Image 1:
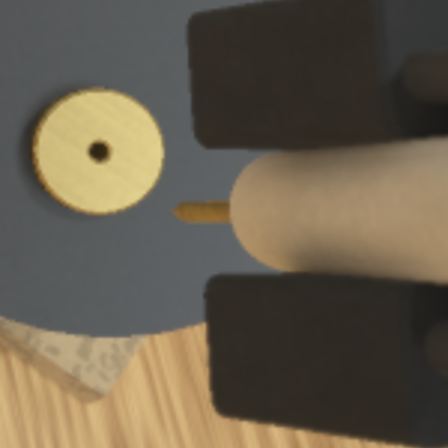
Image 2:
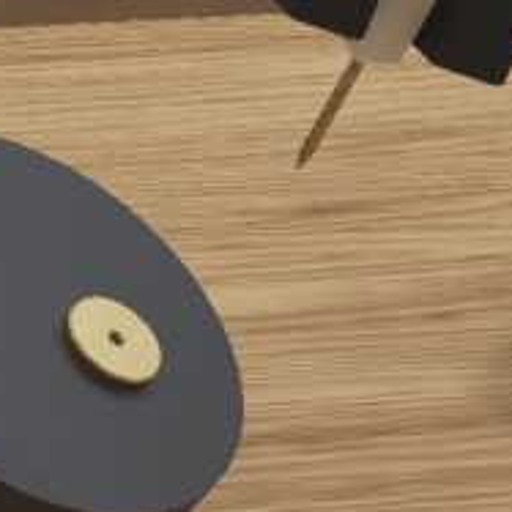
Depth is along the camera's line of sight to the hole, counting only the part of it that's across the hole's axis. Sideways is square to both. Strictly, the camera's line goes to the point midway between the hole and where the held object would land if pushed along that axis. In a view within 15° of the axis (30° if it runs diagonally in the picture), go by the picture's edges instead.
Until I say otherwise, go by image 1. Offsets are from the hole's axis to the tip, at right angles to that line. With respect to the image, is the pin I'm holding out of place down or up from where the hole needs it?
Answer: down
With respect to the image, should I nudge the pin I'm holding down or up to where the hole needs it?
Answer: up
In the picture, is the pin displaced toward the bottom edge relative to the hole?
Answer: Yes
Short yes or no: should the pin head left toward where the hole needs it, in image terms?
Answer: No
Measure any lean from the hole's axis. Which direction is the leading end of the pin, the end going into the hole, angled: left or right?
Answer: left
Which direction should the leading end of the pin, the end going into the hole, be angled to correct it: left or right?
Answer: right
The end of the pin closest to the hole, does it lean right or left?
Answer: It leans left.
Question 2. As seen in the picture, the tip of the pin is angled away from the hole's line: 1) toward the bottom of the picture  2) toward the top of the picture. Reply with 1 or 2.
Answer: 1
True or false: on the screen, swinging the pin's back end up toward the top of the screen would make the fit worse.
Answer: True
